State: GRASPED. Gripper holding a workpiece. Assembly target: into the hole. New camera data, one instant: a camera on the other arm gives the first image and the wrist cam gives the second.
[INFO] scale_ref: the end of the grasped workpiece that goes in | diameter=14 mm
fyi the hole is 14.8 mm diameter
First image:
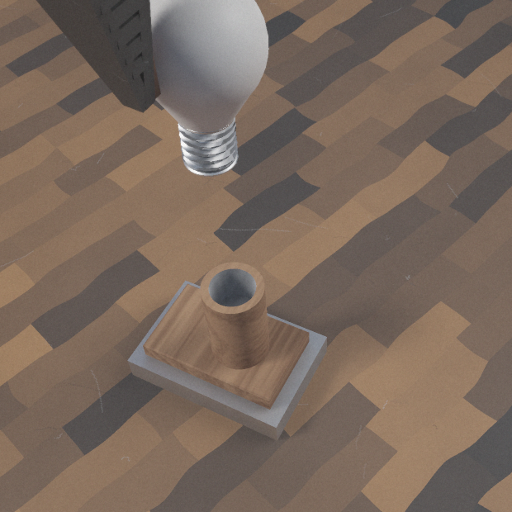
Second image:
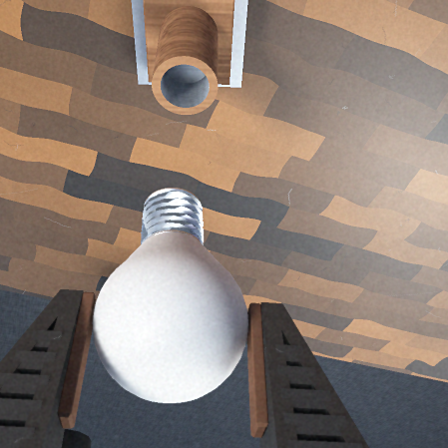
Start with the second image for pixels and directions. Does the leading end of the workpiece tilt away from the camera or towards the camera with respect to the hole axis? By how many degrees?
Towards, 0.4°

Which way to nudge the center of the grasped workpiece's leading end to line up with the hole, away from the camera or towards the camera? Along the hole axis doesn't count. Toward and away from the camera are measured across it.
Away

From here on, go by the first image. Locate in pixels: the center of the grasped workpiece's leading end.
(210, 159)

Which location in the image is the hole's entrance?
(232, 287)

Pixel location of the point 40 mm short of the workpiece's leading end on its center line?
(195, 8)

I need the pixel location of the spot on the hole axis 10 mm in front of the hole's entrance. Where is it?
(229, 267)

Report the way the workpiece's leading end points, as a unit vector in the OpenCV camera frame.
[0.01, 0.61, 0.79]

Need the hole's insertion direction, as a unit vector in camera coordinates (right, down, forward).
[0.05, 0.57, 0.82]

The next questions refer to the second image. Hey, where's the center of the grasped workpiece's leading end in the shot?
(172, 207)

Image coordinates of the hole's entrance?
(184, 86)

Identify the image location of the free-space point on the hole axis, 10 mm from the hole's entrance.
(183, 105)

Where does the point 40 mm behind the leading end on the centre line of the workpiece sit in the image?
(170, 362)

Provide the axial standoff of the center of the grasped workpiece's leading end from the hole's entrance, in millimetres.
52.9 mm

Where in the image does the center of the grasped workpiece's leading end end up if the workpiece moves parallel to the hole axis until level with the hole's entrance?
(183, 84)

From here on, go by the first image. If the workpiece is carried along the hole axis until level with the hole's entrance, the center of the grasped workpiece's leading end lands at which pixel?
(229, 287)

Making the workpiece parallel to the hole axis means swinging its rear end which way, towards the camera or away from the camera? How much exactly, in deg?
Towards, 1.9°
